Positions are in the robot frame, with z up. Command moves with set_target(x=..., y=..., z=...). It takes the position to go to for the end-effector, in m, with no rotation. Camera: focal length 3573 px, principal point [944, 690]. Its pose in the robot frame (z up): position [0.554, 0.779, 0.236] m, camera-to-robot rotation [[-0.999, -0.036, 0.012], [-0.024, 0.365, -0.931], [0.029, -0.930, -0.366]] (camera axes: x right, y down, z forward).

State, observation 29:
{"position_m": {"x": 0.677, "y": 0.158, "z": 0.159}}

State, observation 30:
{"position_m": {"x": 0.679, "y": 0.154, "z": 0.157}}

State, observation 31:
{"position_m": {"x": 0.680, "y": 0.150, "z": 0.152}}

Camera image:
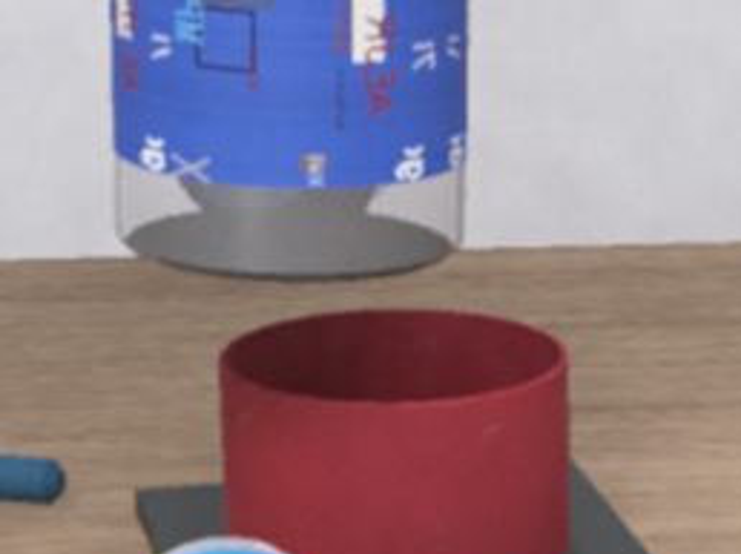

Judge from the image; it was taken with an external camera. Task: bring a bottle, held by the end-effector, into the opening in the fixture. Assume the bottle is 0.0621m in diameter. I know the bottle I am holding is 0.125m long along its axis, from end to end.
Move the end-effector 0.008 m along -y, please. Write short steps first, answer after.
Now at {"x": 0.680, "y": 0.150, "z": 0.152}
Move by {"x": 0.000, "y": -0.008, "z": 0.000}
x: 0.680 + 0.000 = 0.680
y: 0.150 - 0.008 = 0.142
z: 0.152 + 0.000 = 0.152
So: set_target(x=0.680, y=0.142, z=0.152)
